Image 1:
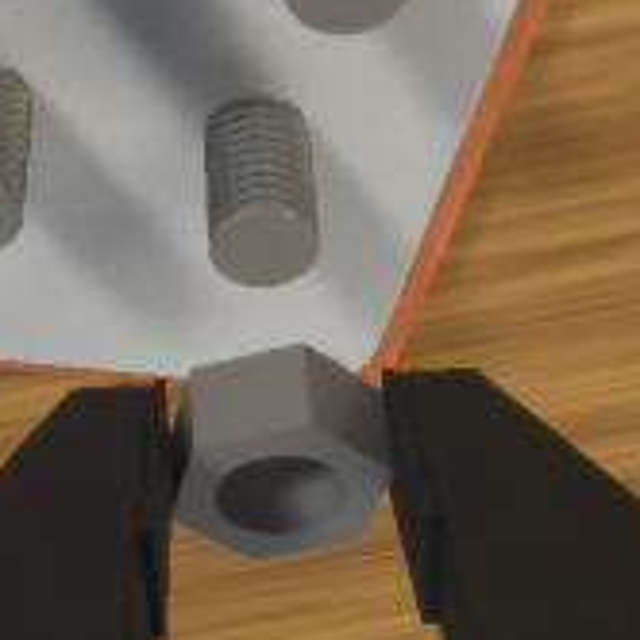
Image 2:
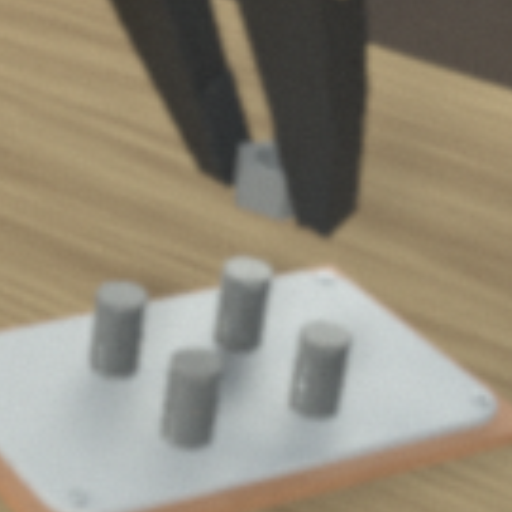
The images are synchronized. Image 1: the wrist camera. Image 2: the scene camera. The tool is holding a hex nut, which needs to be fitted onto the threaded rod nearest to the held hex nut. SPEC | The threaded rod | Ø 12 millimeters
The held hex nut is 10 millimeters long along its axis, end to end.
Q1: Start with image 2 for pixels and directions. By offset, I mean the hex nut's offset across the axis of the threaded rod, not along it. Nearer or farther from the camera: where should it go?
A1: nearer
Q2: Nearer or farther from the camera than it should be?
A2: farther
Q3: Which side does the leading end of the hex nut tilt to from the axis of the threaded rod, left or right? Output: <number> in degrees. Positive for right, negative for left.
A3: 0
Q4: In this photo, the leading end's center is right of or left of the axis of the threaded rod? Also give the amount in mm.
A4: 4 mm right
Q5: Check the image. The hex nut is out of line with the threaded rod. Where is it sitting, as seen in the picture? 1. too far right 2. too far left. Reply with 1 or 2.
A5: 1
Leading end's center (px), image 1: x=274, y=413
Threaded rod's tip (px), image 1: x=264, y=251
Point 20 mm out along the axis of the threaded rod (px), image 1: x=275, y=400
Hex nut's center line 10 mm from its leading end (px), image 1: x=280, y=494
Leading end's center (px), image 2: x=276, y=199
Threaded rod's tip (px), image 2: x=248, y=269
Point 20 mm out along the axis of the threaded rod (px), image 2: x=260, y=192
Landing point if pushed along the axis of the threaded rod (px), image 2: x=266, y=262
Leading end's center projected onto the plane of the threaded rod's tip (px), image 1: x=266, y=294
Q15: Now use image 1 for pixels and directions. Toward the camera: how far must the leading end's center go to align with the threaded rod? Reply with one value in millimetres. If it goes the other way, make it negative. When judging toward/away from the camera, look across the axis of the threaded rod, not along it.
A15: 6
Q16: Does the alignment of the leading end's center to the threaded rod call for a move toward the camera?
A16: Yes
